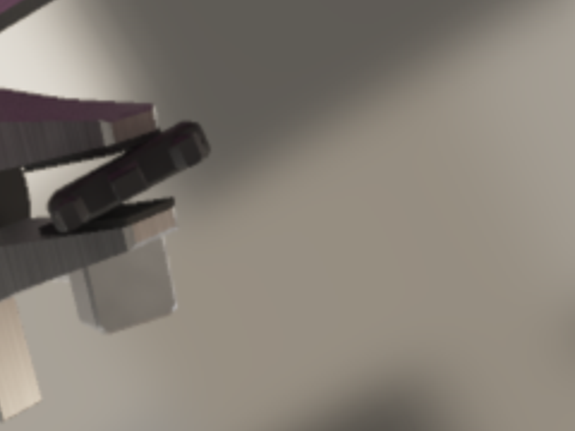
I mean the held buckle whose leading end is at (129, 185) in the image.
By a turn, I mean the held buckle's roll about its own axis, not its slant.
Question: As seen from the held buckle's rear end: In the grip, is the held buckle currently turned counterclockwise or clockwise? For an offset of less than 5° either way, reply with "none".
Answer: Clockwise
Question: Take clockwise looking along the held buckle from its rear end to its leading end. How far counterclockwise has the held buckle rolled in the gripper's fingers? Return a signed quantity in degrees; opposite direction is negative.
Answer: -14
